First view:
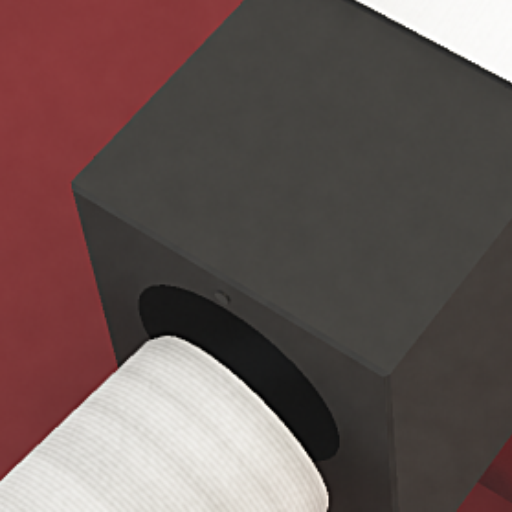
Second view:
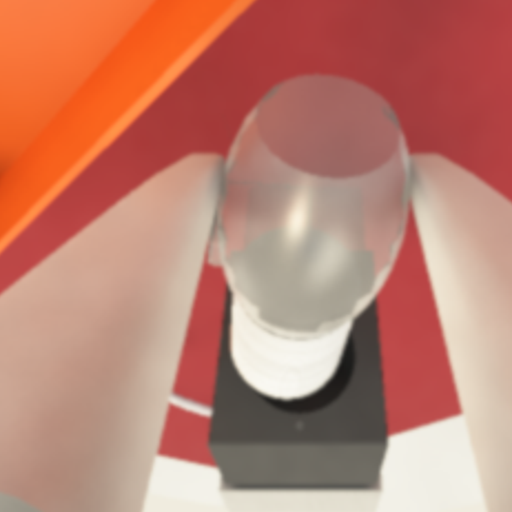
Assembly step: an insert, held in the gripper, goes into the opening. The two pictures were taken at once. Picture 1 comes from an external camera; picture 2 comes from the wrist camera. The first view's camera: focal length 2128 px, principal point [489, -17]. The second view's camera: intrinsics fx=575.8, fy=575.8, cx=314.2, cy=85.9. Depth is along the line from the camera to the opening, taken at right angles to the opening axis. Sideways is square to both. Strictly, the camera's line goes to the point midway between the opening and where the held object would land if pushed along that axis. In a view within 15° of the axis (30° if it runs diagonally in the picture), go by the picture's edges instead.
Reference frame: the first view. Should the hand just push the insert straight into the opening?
No. Swing the insert's tail end 6 deg right and 5 deg to the near side, pivoting on its tip. Move the insert 4.2 mm left. Then guide it straight in.
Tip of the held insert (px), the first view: [241, 424]
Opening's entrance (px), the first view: [237, 374]
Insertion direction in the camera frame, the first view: [0.55, -0.64, 0.54]
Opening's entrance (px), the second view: [300, 353]
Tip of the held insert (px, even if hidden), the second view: [286, 341]
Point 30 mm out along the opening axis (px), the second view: [298, 303]
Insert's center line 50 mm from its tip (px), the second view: [306, 237]
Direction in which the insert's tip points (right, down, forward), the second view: [-0.12, 0.75, 0.65]
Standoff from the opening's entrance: 4.5 mm
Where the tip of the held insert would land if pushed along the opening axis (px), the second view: [286, 348]
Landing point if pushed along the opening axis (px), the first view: [264, 396]

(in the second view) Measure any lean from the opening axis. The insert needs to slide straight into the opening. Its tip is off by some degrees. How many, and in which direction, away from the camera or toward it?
2 degrees, toward the camera.

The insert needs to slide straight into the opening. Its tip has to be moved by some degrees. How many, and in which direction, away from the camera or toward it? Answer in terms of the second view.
2 degrees, away from the camera.
